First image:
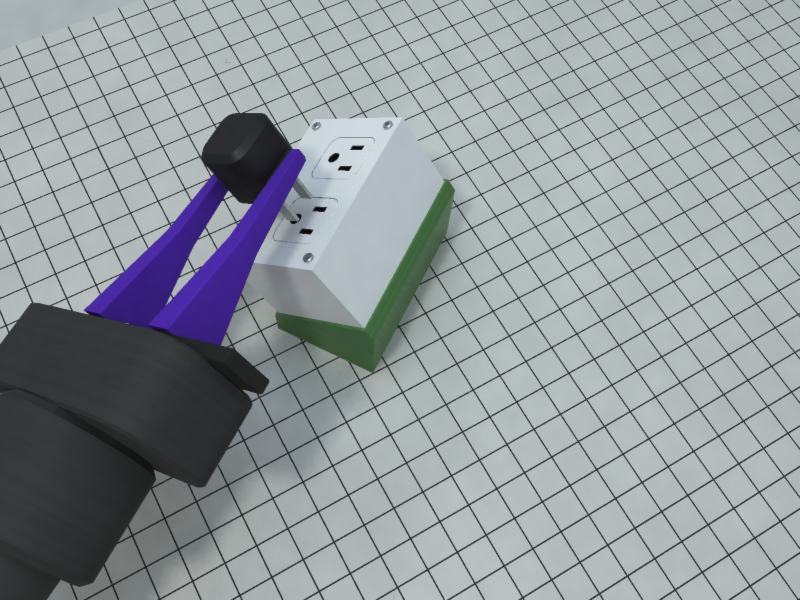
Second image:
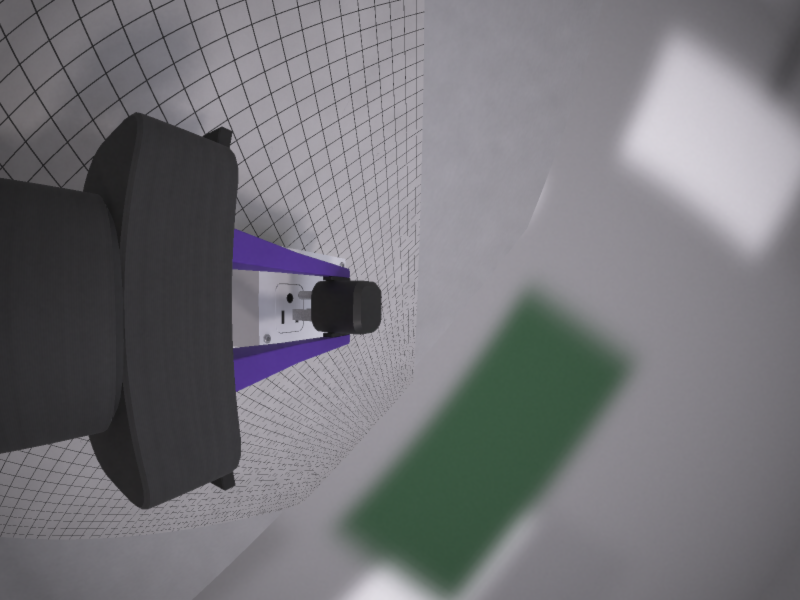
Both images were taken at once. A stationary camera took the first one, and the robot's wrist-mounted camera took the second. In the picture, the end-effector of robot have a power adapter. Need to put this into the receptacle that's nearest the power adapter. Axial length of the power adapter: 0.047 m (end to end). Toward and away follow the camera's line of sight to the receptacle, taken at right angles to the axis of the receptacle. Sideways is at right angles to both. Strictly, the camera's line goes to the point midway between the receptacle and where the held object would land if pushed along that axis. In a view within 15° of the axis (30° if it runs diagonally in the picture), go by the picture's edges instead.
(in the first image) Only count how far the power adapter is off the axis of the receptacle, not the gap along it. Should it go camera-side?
Yes.
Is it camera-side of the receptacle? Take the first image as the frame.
No.
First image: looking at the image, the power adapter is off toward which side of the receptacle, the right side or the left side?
the left side
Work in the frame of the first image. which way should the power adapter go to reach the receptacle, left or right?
right
